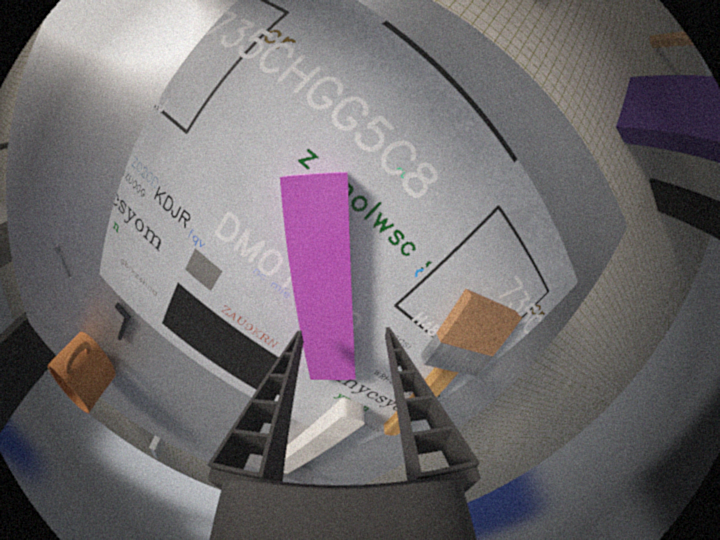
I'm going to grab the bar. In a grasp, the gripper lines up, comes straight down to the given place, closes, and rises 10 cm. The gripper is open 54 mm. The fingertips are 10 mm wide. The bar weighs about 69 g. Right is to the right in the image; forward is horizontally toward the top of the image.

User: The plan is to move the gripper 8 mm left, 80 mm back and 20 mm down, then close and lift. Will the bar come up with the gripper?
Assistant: No

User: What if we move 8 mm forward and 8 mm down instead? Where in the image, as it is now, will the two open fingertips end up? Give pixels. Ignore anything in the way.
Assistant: (303, 319) and (384, 316)

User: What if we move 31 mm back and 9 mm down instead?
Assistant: (310, 359) and (381, 356)

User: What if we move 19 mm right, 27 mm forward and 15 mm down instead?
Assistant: (330, 289) and (413, 285)

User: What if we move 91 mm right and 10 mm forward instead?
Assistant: (441, 320) and (508, 312)
